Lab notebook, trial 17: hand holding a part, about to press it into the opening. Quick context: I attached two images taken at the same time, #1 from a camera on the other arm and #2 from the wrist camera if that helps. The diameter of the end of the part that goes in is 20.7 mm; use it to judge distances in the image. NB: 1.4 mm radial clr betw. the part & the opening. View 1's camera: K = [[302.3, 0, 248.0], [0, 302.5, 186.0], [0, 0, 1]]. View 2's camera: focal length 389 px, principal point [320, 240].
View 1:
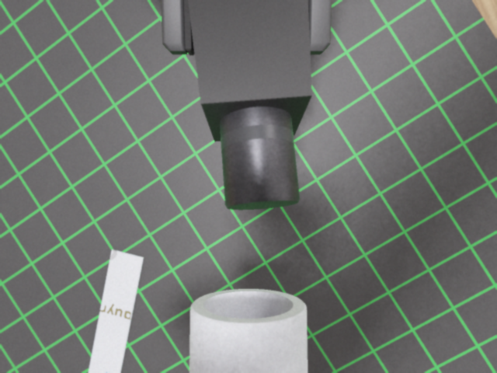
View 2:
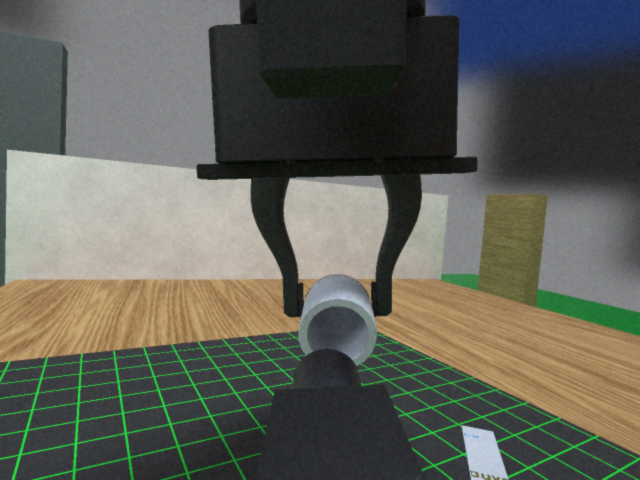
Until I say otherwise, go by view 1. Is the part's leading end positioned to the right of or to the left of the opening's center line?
Right

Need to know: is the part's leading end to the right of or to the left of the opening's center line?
Right

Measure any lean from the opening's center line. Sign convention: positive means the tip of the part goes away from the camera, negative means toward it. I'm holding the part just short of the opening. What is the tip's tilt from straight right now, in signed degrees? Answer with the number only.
-5

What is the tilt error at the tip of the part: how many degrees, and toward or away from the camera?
5° toward the camera

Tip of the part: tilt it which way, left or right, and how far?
5° to the left

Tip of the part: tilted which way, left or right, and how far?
5° to the right

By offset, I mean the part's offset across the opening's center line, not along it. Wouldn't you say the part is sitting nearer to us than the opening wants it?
No

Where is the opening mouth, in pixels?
[248, 303]

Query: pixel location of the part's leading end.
[262, 205]

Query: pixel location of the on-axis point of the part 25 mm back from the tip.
[255, 119]

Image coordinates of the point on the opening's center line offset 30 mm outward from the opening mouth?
[248, 189]

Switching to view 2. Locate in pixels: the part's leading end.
[325, 375]

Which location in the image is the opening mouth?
[337, 335]

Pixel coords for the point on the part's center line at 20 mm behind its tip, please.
[330, 422]

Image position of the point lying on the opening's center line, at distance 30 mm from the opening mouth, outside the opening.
[338, 379]

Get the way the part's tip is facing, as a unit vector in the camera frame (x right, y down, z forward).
[-0.04, -0.29, 0.96]

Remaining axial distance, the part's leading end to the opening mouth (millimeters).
25.7 mm

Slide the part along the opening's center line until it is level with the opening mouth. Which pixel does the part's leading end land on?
[327, 338]

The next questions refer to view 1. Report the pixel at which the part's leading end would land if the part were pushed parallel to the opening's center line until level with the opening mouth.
[262, 301]
